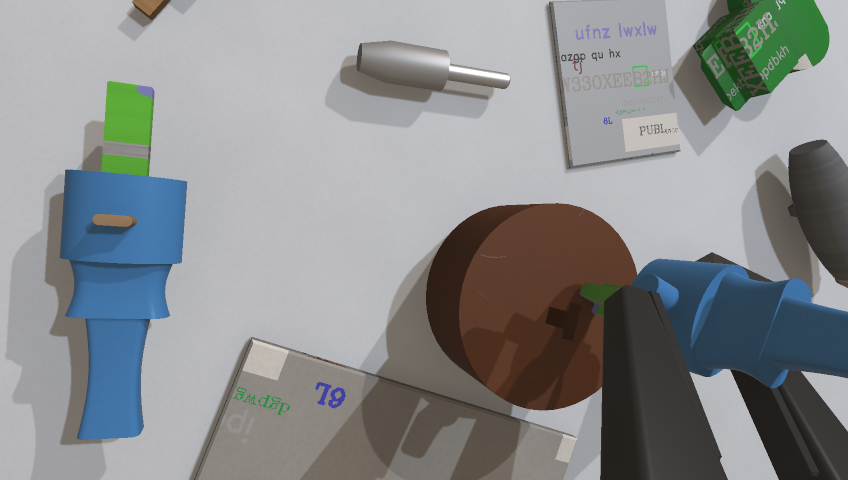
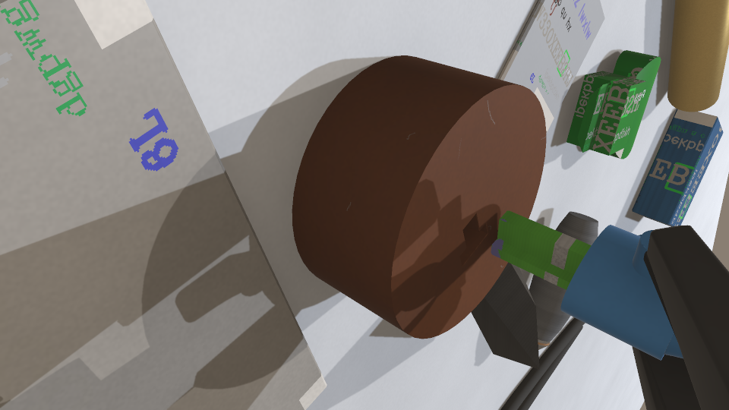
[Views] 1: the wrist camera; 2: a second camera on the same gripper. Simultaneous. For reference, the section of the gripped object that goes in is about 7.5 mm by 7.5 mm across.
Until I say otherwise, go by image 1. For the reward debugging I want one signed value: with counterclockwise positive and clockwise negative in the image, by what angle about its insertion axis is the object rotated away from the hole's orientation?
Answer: -12°
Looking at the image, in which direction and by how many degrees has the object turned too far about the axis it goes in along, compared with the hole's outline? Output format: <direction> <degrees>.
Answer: clockwise 12
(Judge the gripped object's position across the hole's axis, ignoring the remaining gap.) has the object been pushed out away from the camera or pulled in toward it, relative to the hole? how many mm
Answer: pushed out away from the camera, 5.5 mm
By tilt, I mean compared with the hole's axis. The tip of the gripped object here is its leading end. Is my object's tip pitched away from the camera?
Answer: No.
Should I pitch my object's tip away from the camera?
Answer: Yes.
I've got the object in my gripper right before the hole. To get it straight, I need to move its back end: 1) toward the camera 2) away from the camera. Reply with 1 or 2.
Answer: 1
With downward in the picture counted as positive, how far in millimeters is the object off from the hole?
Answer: -7.5 mm
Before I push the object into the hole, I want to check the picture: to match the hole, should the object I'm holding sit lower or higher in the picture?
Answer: lower
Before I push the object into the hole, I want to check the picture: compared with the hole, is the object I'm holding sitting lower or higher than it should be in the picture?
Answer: higher
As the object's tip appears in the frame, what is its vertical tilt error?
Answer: Tip tilted down
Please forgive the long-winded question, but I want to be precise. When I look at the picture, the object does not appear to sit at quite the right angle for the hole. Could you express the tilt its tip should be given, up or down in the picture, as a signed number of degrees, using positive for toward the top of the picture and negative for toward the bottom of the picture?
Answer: +2°
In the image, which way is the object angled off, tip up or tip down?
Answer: Tip down
